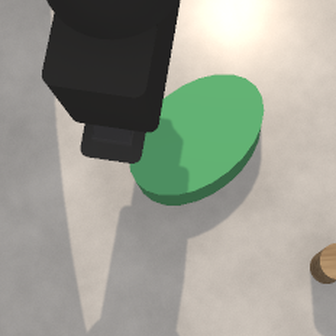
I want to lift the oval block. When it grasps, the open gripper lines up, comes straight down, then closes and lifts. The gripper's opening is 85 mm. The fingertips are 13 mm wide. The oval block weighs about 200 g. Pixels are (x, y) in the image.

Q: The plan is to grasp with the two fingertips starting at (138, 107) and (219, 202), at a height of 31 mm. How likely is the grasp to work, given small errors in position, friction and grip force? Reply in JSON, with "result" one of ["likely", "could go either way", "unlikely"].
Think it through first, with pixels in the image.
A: Way in: clear.
The fingers overlap it by 13 mm from their tips.
Width at the pads: 63 mm
Once gripped, the pads press on it about 5° from head-on.
Weight: about 200 g
Center of mass: (198, 141), 17 mm horizontally from the middle of where it's gripped
The pads can hold that.
Answer: {"result": "likely"}
